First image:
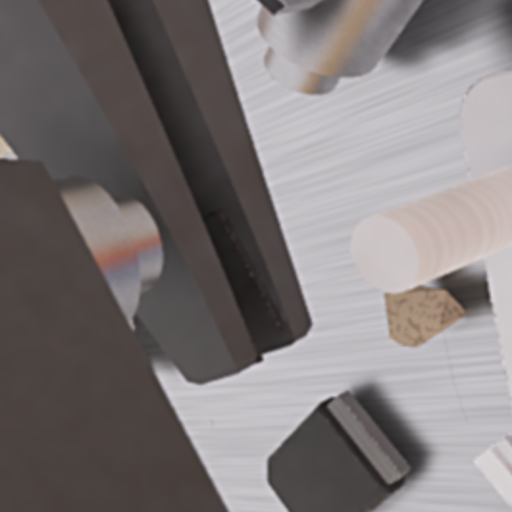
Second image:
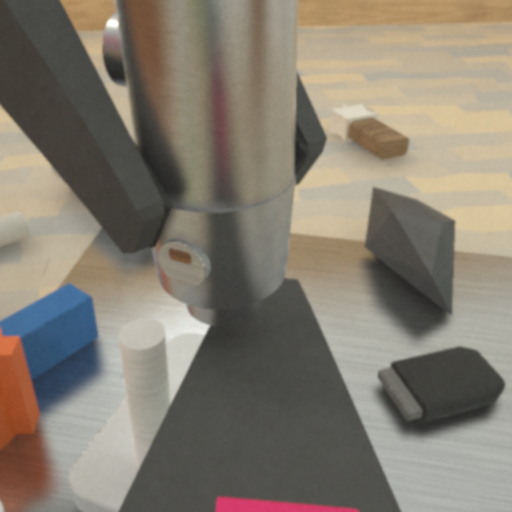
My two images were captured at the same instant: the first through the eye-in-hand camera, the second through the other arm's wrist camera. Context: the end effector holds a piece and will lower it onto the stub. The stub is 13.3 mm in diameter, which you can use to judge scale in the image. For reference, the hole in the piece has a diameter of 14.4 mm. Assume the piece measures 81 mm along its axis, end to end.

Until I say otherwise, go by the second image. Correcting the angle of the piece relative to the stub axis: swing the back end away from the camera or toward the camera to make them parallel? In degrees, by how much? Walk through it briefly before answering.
Leading end at (224, 301)
50 mm back along its center line: (211, 96)
If it were straight, that would be at (223, 93)
The difference has a component of 1.8 px toward the camera
At about 1.89 px/mm, that's 1.8 / 1.89 = 1.0 mm
Its back end leans asin(1.0 / 50) = 1° that way, so its leading end points away from the camera
=> Away, 1°
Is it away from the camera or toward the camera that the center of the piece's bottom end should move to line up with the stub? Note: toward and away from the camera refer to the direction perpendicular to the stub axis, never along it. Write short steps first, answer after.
The second image: leading end at (224, 301), stub at (141, 333)
The first image: leading end at (129, 243), stub at (384, 254)
Let g be the gap along the axis, d the offset away from the second image's camera, and s the offset to the right in the second image
s ≈ 21.7 mm
In the second image it looks 4.9 mm out along the axis: 0.75 g + 0.66 d - 0.05 s = 4.9
In the first image it looks -18.4 mm across the axis (down is positive): 0.98 d + 0.19 s = -18.4
Solving: g = 28.2 mm, d = -23.0 mm
=> Away
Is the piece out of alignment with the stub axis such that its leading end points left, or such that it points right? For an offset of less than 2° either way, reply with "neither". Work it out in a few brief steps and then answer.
Leading end at (224, 301)
50 mm back along its center line: (211, 96)
If it were straight, that would be at (223, 93)
The difference has a component of 11.7 px left
At about 5.32 px/mm, that's 11.7 / 5.32 = 2.2 mm
Its back end leans asin(2.2 / 50) = 3° that way, so its leading end points right
=> Right
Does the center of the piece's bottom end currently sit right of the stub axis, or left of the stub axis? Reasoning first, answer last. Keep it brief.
Leading end at (224, 301), stub at (141, 333)
Gap along the axis ≈ 28.2 mm
Pushed straight on, it lands at (224, 385)
Its miss has a component of 79.4 px right
Scale that way ≈ 3.66 px/mm
Offset = 79.4 / 3.66 = 21.7 mm
=> Right
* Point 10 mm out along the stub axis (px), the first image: (342, 271)
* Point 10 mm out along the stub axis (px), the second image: (139, 306)
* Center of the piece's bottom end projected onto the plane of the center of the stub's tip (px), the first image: (244, 204)
